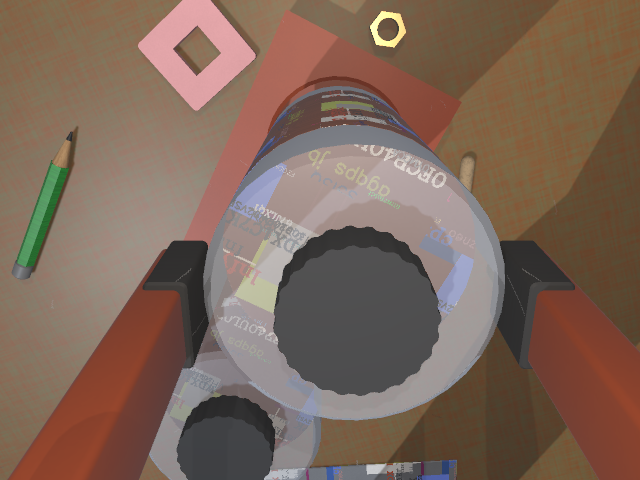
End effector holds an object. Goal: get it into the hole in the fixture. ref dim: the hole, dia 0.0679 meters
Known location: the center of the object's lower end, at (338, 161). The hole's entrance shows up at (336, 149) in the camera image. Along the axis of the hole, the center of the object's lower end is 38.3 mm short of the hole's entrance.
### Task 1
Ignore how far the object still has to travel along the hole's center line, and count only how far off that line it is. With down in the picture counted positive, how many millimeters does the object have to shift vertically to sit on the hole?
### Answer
1.6 mm
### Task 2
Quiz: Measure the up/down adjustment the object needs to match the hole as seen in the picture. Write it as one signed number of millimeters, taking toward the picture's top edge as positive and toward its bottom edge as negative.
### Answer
-1.6 mm
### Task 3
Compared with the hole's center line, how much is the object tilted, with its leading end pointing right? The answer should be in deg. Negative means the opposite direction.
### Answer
0.0
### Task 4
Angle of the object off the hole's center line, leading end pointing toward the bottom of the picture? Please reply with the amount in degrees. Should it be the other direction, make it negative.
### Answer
0.0
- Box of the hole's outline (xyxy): [270, 80, 402, 212]
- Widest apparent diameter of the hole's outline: 134 px
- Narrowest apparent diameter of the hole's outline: 131 px
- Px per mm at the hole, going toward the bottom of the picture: 2.0
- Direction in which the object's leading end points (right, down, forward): [0.01, -0.33, 0.94]
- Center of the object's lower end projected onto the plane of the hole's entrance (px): (336, 146)
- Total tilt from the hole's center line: 0.0°
